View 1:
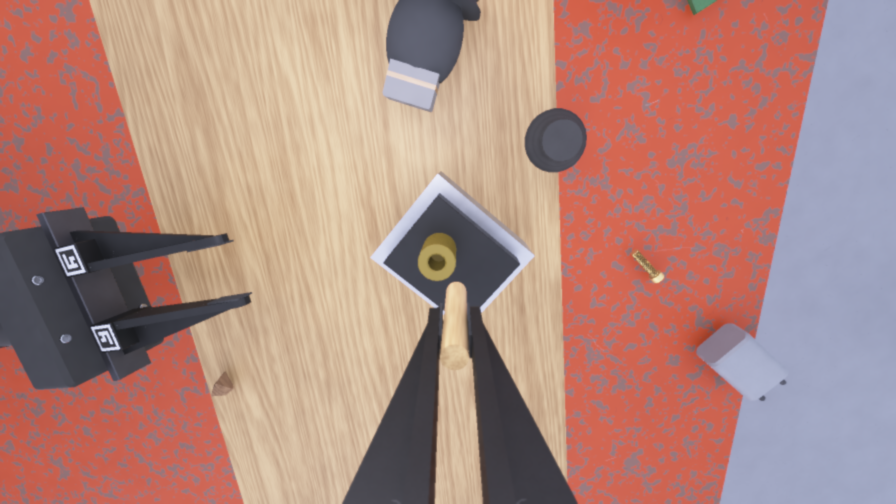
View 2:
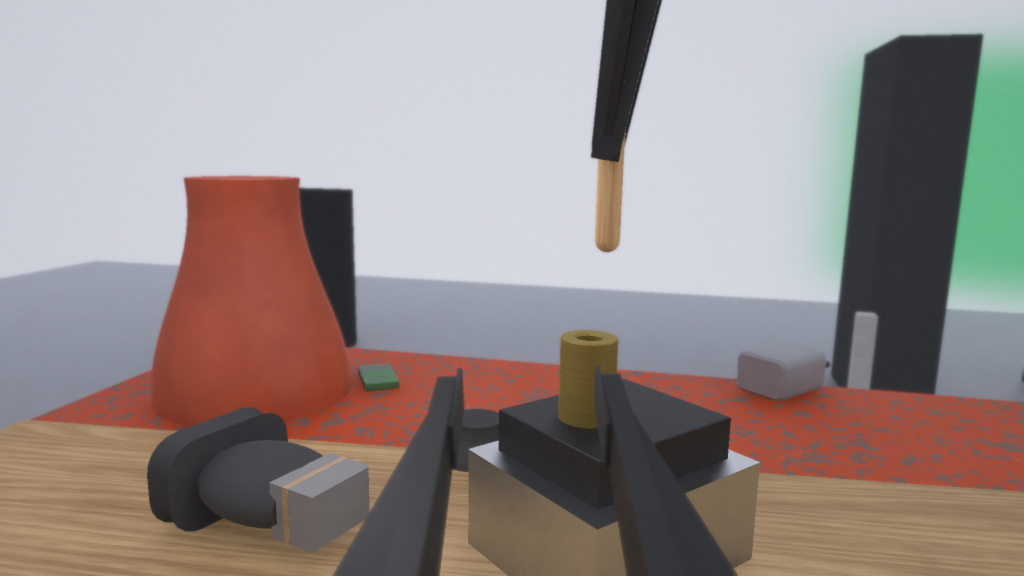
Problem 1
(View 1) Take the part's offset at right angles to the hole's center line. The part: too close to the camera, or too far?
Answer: Too far

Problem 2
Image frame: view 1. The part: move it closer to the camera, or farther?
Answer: Closer

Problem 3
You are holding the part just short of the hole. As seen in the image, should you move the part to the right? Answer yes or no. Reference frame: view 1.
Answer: No
